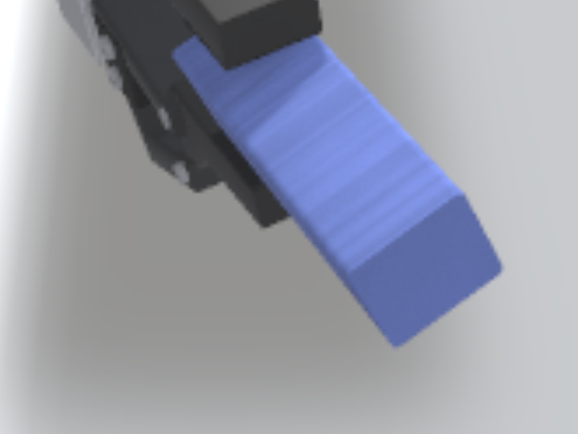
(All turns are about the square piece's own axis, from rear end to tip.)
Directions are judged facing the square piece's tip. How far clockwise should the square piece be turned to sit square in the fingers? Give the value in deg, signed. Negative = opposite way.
17
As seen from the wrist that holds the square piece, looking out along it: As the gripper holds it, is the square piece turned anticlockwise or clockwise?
clockwise
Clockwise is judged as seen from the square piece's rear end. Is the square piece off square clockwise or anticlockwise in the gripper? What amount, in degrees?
clockwise, 17 degrees
